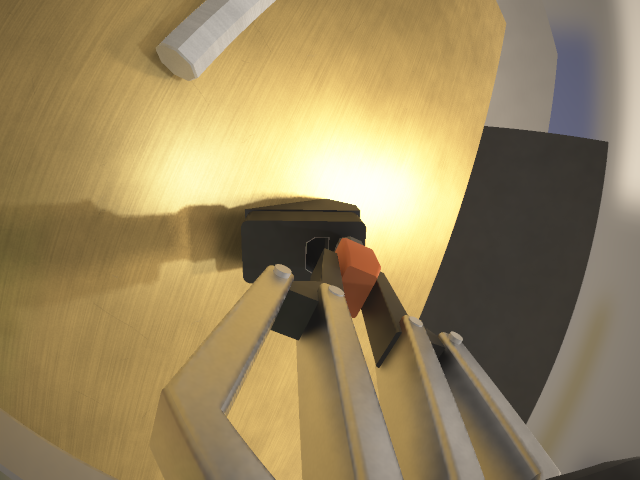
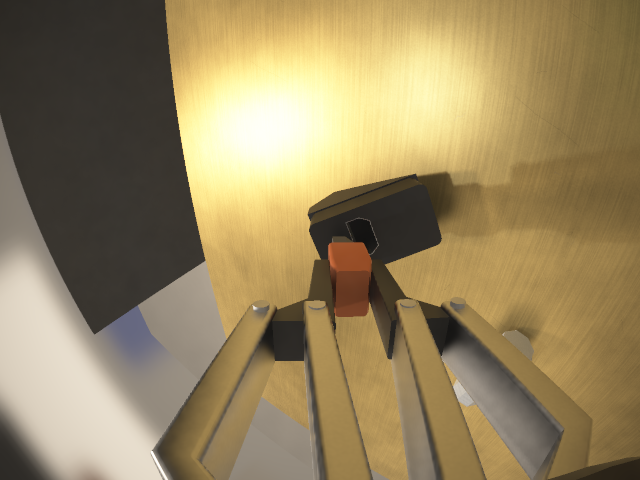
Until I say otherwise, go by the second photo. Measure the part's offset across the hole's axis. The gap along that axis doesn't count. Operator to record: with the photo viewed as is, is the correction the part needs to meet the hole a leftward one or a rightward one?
Rightward

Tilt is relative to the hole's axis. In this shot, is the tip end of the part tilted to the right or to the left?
It's tilted to the left.

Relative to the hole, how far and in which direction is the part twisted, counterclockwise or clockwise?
It's twisted 22° clockwise.

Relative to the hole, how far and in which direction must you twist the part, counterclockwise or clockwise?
Twist it 22° counterclockwise.

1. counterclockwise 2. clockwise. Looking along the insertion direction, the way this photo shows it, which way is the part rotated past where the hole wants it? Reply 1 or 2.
2

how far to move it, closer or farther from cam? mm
closer, 5.4 mm
